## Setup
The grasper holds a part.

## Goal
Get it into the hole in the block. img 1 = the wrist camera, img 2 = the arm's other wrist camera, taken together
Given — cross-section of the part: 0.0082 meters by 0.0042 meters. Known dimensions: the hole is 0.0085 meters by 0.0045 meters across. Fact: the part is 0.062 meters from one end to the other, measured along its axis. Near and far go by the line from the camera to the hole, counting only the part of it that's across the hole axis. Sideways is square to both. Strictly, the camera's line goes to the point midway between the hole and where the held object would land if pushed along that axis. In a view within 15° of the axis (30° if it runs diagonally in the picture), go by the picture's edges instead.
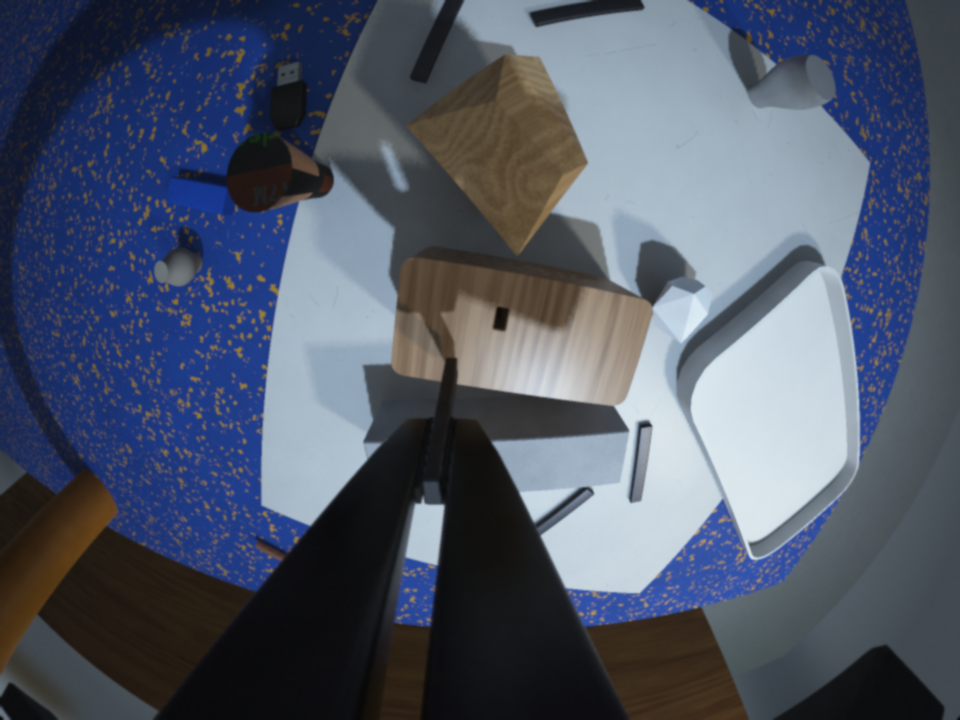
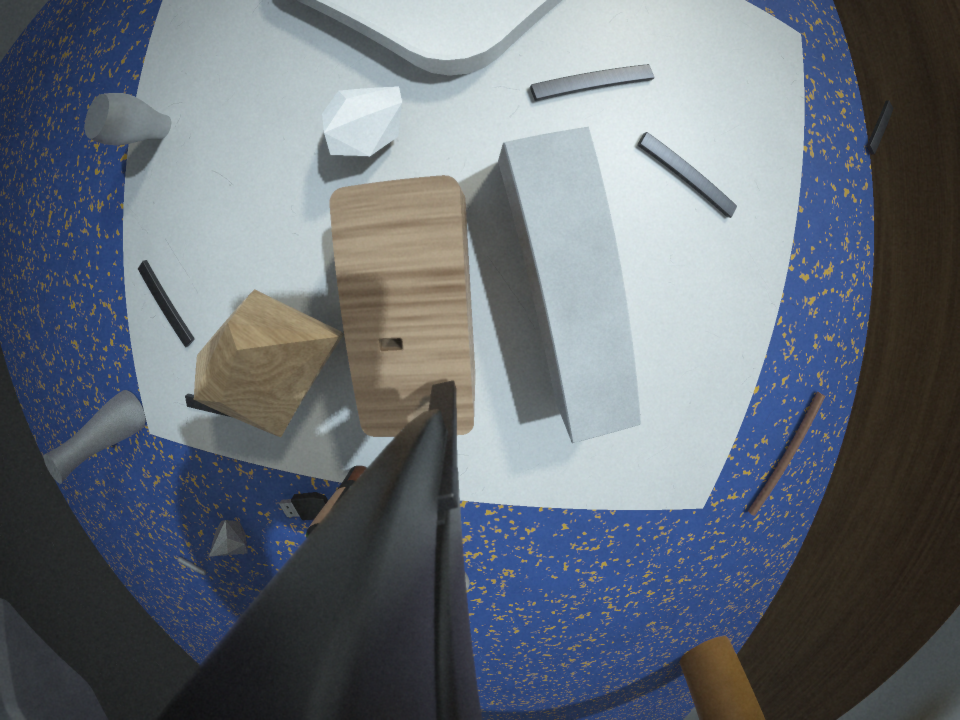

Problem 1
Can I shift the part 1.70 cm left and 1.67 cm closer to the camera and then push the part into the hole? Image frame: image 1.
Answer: No. That move goes the wrong way. Tilt the part's tail end 3° closer to the camera, pivoting on its tip. Turn it 10° clockwise, as seen from its tail end. Shift the part 1.70 cm right and 1.67 cm closer to the camera. Then push it straight in.

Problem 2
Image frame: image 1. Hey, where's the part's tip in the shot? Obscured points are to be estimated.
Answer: (451, 367)

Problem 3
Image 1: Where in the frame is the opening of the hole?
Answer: (500, 318)

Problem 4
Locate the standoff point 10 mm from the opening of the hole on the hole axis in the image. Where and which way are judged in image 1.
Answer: (502, 326)

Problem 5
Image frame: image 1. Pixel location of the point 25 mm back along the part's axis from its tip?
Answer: (445, 404)

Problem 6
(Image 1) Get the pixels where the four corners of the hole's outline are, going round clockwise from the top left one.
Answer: (496, 306), (509, 308), (504, 330), (492, 328)

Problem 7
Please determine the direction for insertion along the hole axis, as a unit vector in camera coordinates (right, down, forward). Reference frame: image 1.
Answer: [0.00, -0.34, 0.94]

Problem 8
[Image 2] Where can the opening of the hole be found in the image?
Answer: (390, 345)

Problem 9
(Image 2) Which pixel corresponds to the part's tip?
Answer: (444, 387)

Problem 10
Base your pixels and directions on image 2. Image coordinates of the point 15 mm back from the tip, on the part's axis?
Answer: (443, 406)

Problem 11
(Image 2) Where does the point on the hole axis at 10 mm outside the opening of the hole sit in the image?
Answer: (384, 354)

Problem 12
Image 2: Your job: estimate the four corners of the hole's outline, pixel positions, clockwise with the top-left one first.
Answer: (378, 339), (401, 338), (402, 350), (380, 351)

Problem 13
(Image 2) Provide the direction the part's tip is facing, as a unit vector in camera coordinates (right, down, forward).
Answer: [-0.06, -0.33, 0.94]

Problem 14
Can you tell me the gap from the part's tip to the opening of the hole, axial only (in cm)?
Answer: 0.63

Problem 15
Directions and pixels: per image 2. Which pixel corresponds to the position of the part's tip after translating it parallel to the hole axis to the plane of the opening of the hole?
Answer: (445, 380)

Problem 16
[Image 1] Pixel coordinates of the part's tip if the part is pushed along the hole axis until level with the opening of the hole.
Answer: (453, 360)

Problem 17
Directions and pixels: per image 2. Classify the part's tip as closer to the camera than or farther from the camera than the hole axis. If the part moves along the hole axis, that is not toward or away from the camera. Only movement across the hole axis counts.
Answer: Farther

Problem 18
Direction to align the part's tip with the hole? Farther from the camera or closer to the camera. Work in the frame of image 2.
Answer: Closer

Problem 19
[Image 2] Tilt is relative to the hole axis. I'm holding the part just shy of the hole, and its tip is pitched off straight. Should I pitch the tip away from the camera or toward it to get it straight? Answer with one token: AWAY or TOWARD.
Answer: TOWARD

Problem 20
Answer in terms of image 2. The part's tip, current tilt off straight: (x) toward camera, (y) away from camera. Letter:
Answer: y
